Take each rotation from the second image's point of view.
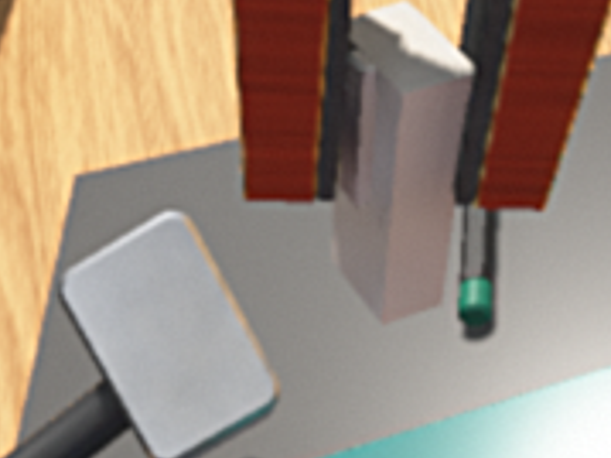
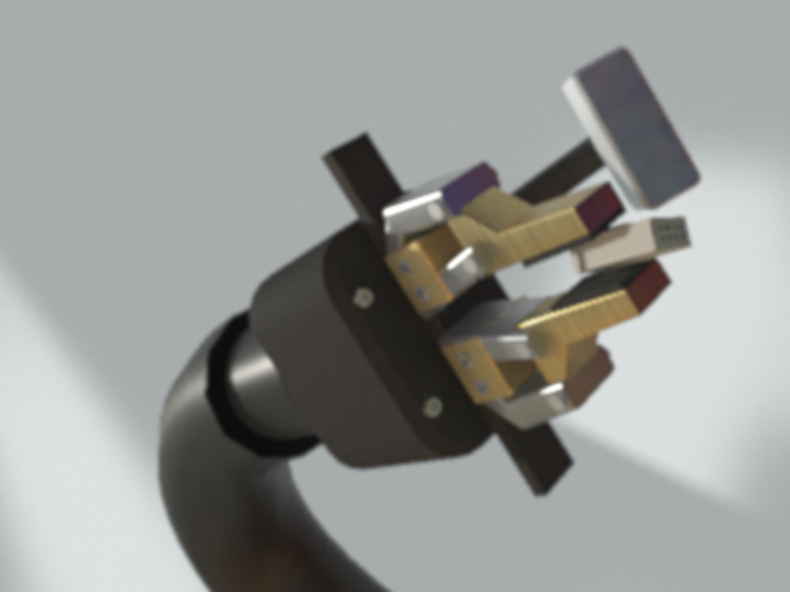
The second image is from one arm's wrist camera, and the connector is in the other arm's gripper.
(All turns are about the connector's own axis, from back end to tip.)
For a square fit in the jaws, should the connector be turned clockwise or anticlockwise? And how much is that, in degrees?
anticlockwise, 26 degrees
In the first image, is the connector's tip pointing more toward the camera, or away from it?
away
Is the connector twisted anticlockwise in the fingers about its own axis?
no
